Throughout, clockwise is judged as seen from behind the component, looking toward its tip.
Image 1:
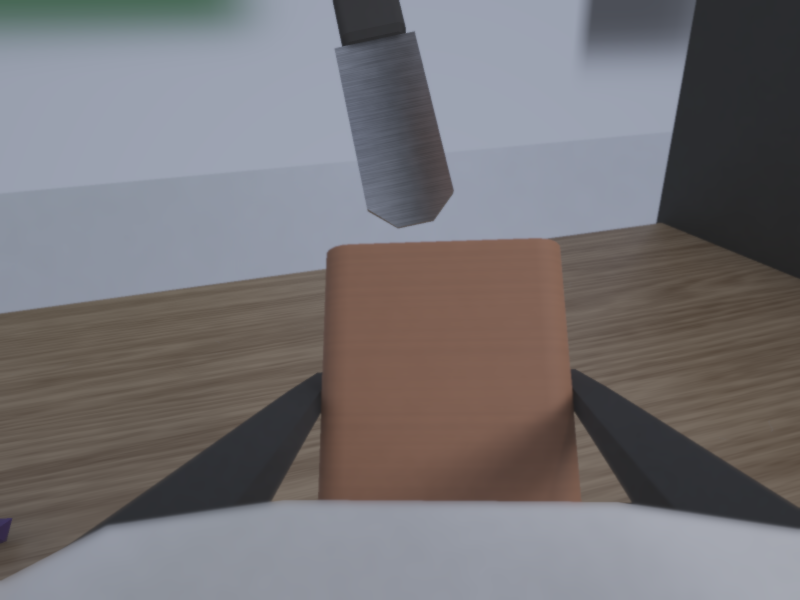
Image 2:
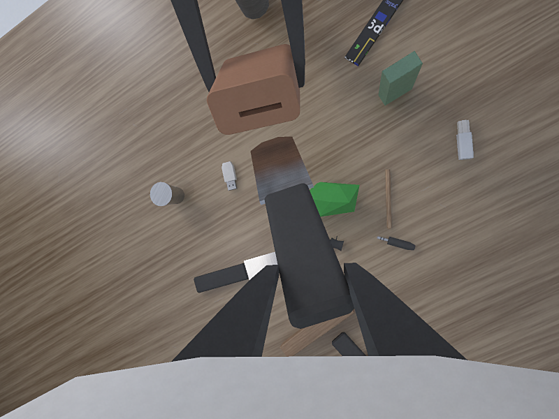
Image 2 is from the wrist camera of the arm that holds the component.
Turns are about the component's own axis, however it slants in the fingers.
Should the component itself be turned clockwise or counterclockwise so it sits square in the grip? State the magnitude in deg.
12° clockwise

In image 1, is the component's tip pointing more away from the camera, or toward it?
toward
